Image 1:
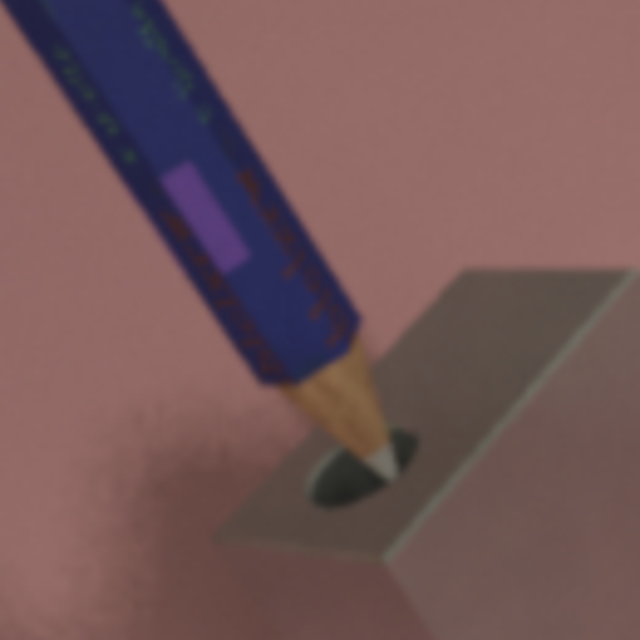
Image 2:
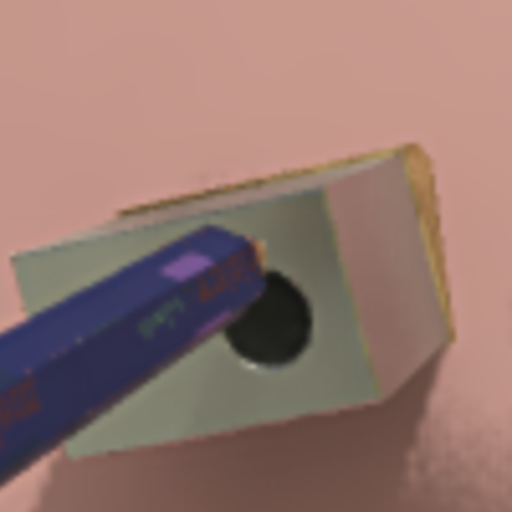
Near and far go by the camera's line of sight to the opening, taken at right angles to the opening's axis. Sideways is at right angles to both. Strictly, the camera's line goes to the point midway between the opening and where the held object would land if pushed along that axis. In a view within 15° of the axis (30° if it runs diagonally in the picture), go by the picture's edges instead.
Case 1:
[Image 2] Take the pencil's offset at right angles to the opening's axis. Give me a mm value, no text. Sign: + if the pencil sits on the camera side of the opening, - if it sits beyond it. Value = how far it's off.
4.8

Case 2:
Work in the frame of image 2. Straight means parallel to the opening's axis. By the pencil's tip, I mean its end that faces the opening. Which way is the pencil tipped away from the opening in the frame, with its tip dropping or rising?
rising

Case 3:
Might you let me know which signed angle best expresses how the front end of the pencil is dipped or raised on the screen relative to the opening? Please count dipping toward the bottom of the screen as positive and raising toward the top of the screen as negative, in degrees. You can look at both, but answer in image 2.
-2°

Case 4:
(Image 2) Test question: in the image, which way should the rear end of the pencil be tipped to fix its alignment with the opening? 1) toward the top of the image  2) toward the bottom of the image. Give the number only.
1

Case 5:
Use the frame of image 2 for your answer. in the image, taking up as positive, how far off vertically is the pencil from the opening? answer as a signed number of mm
+6.9 mm
